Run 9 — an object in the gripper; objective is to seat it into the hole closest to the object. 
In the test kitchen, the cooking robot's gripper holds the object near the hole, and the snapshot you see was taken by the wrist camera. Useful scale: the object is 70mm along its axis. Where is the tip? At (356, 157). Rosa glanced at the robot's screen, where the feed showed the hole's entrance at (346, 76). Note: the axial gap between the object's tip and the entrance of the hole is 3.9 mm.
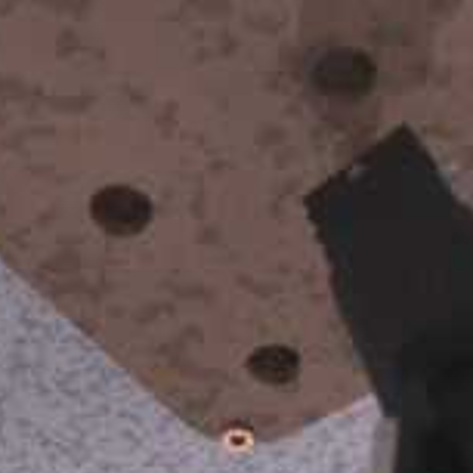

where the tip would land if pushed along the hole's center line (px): (354, 141)
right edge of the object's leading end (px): (382, 152)
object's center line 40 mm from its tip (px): (453, 347)
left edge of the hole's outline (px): (313, 78)
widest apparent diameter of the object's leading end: 55 px
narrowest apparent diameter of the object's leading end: 47 px

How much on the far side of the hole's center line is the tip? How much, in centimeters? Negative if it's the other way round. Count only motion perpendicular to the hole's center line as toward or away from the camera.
0.94

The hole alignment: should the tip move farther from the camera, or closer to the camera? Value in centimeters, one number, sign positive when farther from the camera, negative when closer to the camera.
-0.94
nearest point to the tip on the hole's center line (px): (347, 93)

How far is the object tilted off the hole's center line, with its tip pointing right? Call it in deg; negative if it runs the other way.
-13

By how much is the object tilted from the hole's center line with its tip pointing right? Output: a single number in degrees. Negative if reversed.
-13
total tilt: 13°
